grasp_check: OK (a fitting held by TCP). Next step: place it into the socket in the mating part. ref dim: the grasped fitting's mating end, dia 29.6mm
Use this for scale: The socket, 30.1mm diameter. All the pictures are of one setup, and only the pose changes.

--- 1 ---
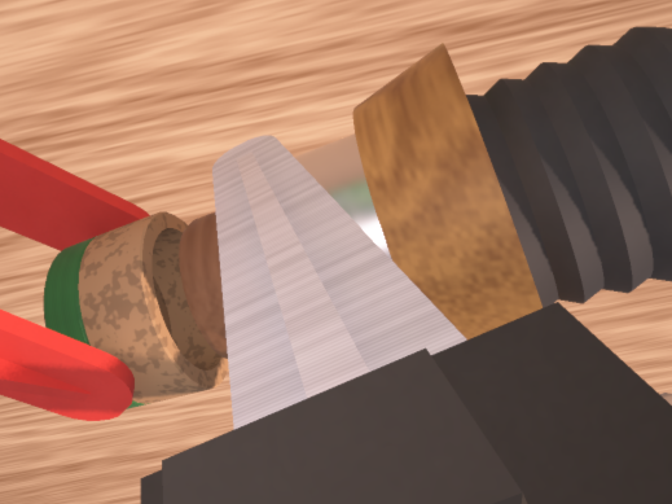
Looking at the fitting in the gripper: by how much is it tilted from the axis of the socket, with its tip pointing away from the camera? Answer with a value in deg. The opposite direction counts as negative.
0
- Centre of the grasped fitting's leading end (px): (214, 290)
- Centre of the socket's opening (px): (191, 297)

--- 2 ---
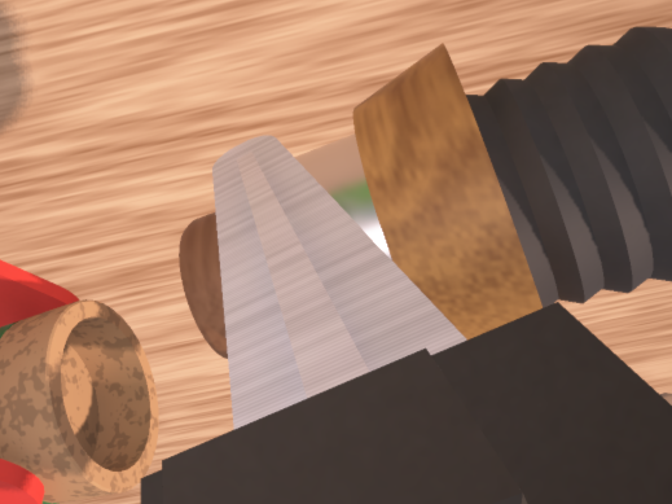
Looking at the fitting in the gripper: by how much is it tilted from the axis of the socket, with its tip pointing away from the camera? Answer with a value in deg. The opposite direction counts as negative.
0
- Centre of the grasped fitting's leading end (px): (214, 290)
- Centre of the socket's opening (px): (109, 391)

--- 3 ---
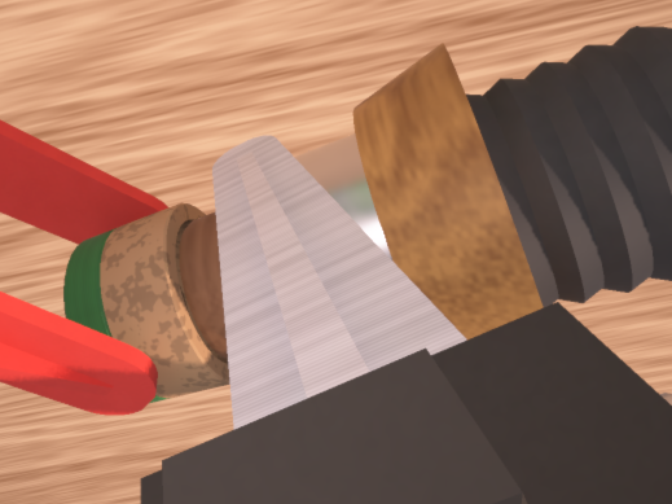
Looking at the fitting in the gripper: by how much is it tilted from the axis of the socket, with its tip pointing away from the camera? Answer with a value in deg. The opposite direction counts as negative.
0
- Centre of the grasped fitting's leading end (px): (214, 290)
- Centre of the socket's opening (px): (213, 290)

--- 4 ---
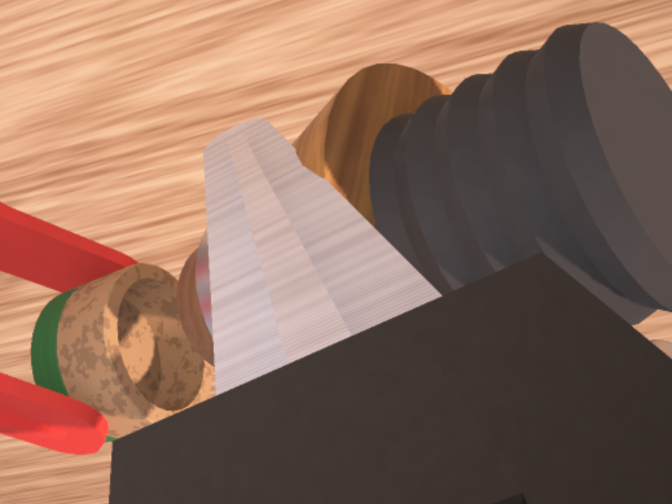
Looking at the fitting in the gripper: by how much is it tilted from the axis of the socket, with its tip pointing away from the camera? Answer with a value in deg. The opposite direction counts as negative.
17
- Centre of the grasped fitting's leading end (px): (229, 308)
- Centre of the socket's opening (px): (163, 342)

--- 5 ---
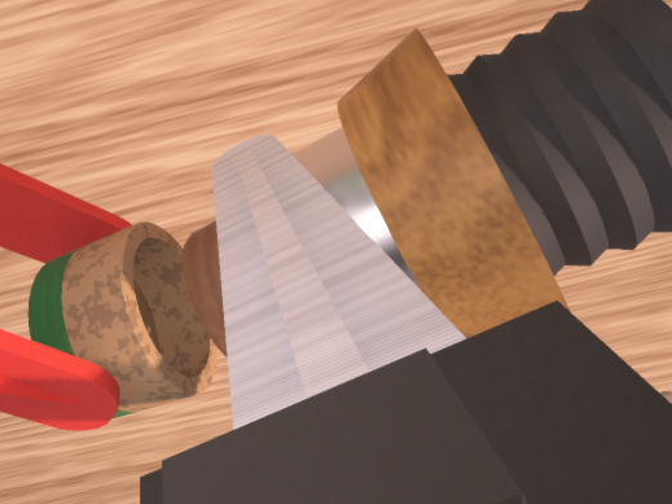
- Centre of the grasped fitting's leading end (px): (221, 300)
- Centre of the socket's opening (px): (174, 305)

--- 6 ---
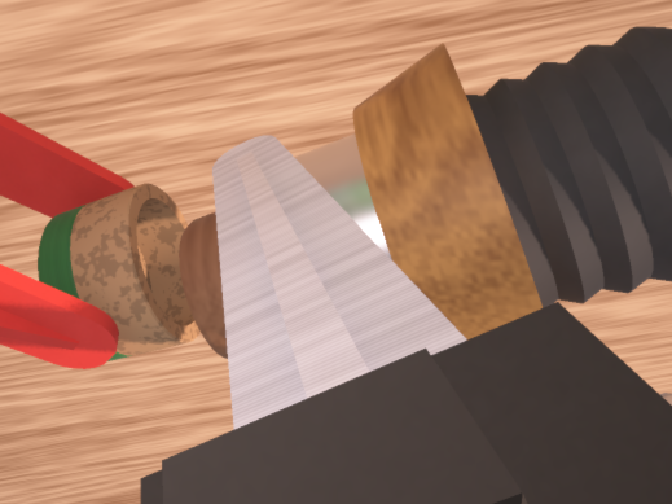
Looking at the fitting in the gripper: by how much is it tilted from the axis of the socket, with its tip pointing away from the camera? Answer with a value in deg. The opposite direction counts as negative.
1
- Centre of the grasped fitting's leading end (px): (214, 290)
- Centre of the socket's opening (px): (170, 261)

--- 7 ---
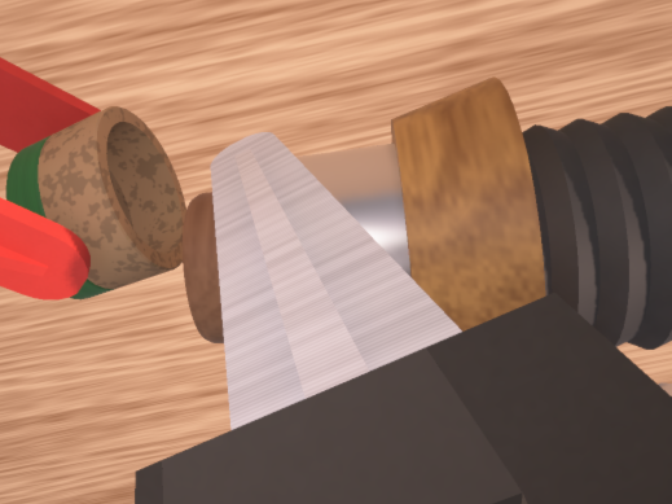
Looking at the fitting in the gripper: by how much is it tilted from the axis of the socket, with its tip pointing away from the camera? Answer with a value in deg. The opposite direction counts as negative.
-6
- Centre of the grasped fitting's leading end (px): (203, 268)
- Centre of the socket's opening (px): (147, 187)

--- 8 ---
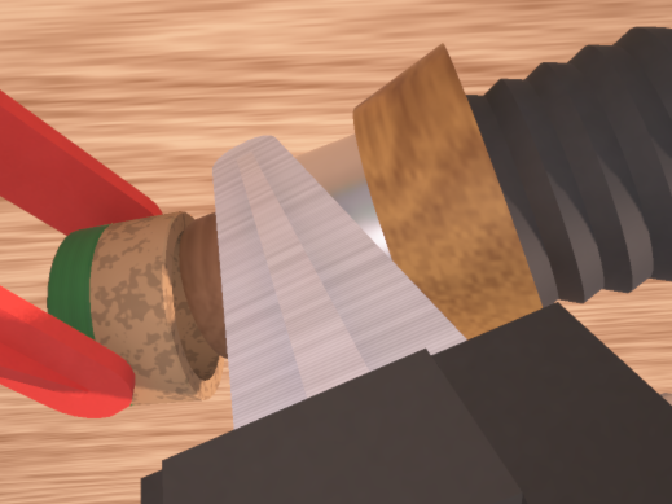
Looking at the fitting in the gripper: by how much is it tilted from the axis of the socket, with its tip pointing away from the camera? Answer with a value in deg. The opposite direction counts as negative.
7
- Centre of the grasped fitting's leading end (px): (214, 290)
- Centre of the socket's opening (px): (198, 303)
